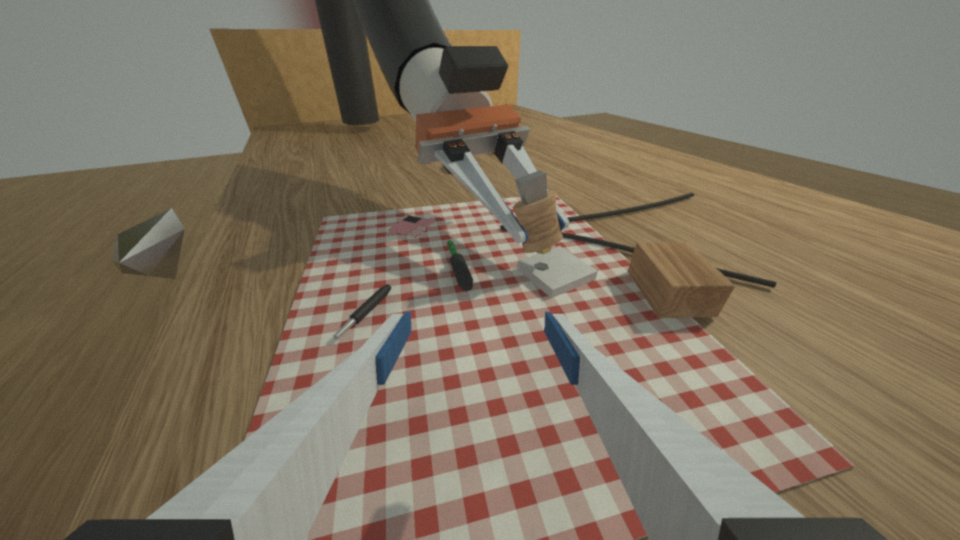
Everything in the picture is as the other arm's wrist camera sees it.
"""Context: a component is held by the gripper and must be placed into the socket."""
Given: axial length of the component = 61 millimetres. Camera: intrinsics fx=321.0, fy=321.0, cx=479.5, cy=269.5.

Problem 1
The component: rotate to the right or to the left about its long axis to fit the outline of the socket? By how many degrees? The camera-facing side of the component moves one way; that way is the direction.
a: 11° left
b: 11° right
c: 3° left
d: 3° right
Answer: b
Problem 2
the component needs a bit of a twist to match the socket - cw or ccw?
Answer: ccw
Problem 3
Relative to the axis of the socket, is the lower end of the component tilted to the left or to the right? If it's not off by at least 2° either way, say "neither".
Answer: right
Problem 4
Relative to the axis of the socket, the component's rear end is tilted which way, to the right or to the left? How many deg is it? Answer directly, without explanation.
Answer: left, 15°
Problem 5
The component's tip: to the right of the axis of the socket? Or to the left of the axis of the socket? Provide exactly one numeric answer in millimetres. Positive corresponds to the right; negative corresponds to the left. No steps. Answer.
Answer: 0
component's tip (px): (543, 250)
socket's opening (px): (541, 266)
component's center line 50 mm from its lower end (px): (533, 191)
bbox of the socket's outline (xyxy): [534, 262, 548, 270]
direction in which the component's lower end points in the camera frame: [0.26, 0.81, 0.52]
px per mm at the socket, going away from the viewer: 0.7
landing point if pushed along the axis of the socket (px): (541, 264)
